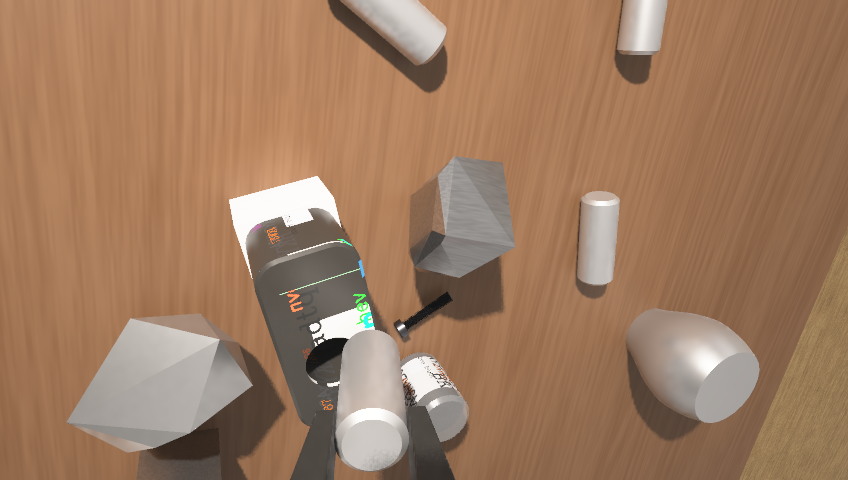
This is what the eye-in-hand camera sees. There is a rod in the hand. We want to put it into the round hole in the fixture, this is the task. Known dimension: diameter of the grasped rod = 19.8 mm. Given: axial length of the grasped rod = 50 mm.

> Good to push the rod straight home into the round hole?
No. Tilt the rod's tail end 13° to the right and 11° away from the viewer, pivoting on its leading end. Move the rod 12.8 mm to the left and 1.3 mm away from the viewer. Then push it straight in.
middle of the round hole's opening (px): (334, 362)
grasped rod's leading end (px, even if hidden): (370, 352)
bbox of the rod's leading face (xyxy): [348, 332, 393, 372]
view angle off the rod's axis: 28°
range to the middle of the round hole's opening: 20.0 cm
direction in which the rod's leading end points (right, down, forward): [-0.10, -0.28, 0.95]
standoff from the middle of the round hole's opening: 6.1 mm
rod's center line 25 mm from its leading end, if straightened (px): (393, 396)
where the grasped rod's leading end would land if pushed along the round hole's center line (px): (366, 343)
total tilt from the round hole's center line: 17°
